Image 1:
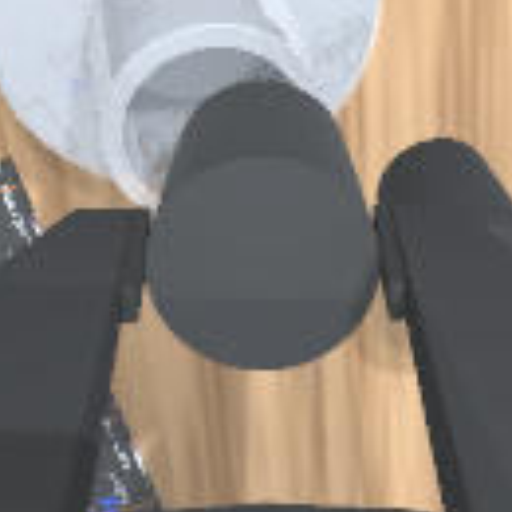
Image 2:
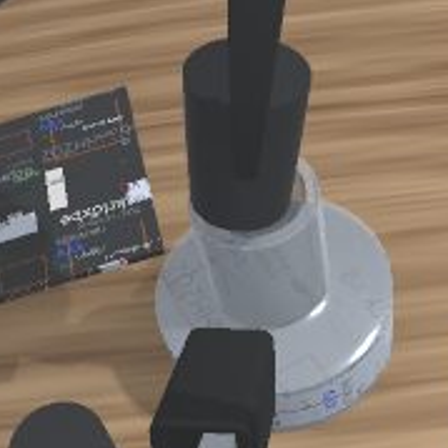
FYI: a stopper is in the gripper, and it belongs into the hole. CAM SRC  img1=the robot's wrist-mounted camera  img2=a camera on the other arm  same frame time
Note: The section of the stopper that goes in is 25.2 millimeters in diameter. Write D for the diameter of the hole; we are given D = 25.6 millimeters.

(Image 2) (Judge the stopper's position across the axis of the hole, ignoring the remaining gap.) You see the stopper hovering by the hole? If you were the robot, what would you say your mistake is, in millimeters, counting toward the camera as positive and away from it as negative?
+5.1 mm
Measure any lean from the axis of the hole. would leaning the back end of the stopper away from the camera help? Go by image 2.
no
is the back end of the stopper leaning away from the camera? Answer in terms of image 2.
yes
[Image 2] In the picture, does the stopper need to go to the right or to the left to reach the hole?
It needs to go to the right.
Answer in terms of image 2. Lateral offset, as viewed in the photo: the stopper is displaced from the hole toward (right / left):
Left
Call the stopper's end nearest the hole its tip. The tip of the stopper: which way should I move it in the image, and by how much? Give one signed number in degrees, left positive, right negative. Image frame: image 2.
-11°
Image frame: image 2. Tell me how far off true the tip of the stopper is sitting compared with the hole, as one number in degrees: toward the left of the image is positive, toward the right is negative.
11°
